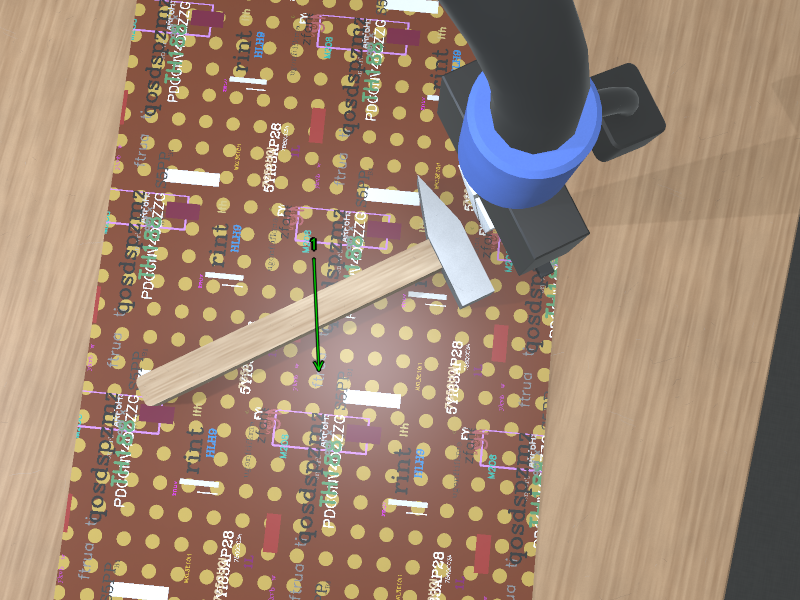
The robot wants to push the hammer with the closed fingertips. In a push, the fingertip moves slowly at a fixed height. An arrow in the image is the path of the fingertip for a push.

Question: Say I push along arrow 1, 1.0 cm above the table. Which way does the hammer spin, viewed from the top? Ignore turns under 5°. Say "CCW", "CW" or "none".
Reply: CCW
